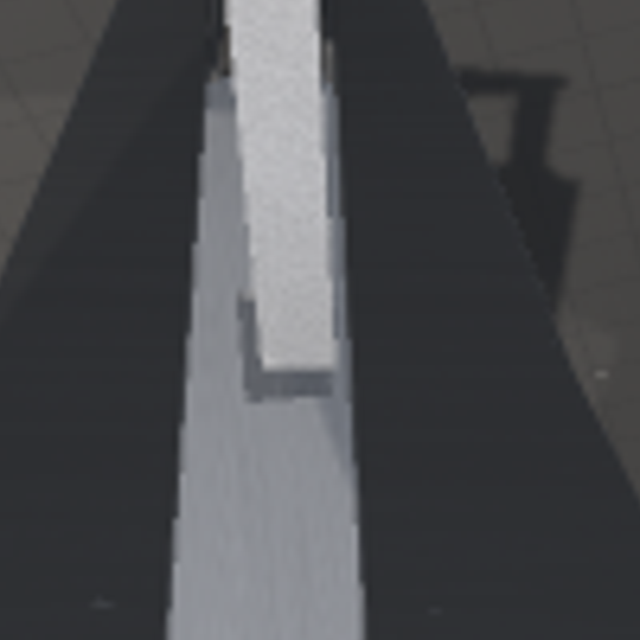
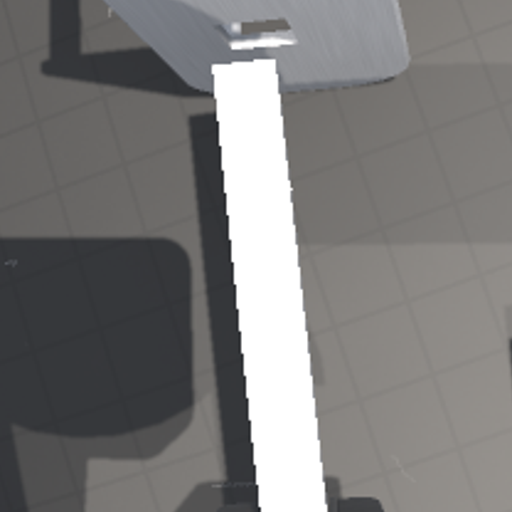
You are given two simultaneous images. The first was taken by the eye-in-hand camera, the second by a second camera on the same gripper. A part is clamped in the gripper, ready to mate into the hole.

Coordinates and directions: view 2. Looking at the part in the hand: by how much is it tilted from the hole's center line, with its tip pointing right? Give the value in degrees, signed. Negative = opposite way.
-3
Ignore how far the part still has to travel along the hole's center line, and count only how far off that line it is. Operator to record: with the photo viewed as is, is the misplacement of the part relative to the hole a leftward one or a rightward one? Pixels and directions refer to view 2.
Leftward
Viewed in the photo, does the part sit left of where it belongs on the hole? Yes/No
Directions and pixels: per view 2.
Yes
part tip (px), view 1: [298, 317]
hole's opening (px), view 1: [283, 342]
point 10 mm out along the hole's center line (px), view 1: [283, 292]
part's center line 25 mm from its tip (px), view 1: [288, 183]
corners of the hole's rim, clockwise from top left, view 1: [236, 292], [318, 284], [332, 394], [245, 403]
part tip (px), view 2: [246, 72]
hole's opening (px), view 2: [257, 34]
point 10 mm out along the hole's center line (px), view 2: [261, 108]
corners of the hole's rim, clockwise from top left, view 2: [212, 25], [285, 18], [298, 43], [230, 49]
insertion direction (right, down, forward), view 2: [-0.06, -0.98, 0.17]
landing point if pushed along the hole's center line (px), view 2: [244, 35]
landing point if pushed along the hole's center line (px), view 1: [297, 341]
